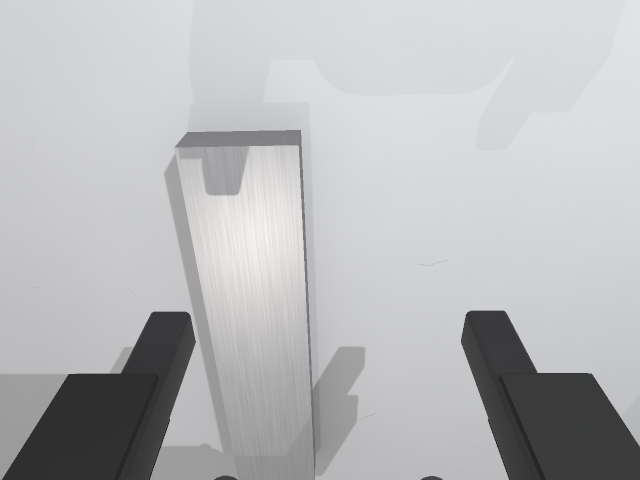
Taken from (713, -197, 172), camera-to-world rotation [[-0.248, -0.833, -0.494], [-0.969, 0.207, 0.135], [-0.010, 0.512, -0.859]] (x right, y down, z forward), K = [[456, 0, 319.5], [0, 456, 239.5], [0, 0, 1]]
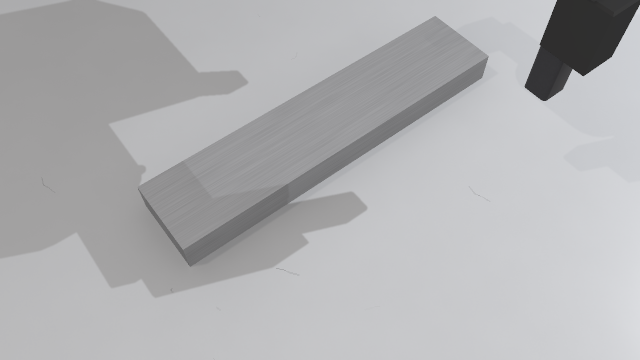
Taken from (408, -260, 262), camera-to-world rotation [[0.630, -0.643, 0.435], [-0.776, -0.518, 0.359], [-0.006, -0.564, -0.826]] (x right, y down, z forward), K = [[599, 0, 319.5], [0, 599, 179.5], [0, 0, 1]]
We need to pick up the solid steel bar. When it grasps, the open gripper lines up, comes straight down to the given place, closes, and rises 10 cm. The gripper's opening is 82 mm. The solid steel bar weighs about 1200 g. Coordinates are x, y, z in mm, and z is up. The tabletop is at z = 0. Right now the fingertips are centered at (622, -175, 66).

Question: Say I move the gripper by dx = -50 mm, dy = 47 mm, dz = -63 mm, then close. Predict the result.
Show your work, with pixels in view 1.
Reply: Open fingertips: (175, 334) and (342, 333)
Their height above the table: 4 mm
Way in: clear.
The fingers overlap it by 14 mm from their tips.
Width at the pads: 43 mm
Once gripped, the pads press on it head-on.
Weight: about 1200 g
Center of mass: (263, 342), 1 mm horizontally from the middle of where it's gripped
The pads can hold that.
Answer: It's held firmly, and lifts cleanly.

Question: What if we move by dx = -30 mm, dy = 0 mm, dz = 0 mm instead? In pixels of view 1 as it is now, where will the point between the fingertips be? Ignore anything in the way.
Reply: (348, 392)

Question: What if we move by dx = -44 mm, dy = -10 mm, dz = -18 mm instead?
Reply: (380, 376)

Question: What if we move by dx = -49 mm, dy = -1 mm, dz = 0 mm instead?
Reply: (364, 429)

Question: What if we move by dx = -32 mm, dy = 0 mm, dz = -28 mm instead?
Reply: (346, 340)
